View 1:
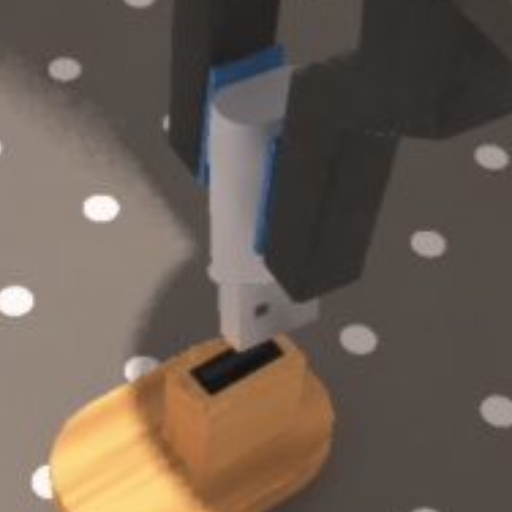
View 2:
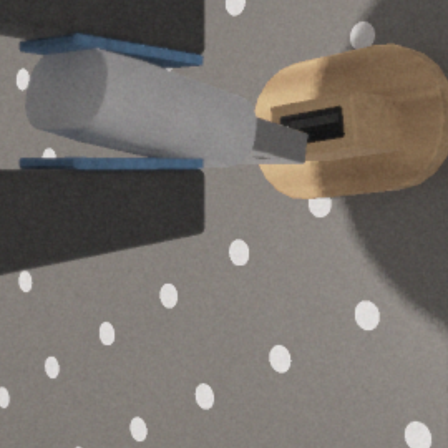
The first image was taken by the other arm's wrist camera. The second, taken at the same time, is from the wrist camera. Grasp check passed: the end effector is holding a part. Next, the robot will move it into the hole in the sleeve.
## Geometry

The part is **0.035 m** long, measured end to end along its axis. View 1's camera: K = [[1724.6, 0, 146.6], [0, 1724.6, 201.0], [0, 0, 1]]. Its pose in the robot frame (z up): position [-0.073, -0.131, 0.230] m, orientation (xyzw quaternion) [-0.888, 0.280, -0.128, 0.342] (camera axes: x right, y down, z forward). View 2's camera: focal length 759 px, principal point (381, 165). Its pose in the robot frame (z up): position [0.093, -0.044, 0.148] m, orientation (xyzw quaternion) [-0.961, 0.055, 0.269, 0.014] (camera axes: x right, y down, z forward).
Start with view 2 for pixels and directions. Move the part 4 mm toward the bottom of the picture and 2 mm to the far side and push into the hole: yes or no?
No. That move goes the wrong way. Swing the part's back end 10° toward the bottom of the picture, pivoting on its tip. Turn it 6° counterclockwise, as seen from its back end. Move the part 4 mm toward the top of the picture and 2 mm to the far side. Then push it straight in.

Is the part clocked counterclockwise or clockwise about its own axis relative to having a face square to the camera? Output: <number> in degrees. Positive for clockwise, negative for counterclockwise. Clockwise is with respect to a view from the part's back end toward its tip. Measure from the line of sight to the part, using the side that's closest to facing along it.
-13

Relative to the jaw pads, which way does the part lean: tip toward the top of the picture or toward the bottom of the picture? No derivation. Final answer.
down

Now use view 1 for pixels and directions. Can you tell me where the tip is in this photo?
(269, 326)

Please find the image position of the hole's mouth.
(237, 362)

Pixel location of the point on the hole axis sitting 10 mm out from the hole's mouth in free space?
(243, 314)

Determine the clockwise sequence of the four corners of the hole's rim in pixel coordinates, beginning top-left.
(187, 371), (262, 328), (286, 353), (210, 397)

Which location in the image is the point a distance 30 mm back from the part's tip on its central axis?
(269, 133)

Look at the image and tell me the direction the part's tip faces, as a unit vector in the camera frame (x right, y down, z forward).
[0.04, 0.78, 0.63]

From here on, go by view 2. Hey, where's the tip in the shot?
(274, 149)

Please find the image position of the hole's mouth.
(311, 126)

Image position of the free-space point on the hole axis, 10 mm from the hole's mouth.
(270, 124)

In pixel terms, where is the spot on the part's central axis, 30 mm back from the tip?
(106, 100)

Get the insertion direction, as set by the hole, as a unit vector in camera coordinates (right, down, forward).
[0.52, 0.00, 0.85]

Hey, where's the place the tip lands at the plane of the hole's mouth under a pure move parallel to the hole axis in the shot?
(318, 150)

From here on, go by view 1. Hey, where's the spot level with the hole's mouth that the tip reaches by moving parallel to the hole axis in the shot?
(262, 378)

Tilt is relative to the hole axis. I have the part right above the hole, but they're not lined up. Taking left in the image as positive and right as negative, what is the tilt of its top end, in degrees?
6°

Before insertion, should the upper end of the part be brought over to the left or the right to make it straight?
right
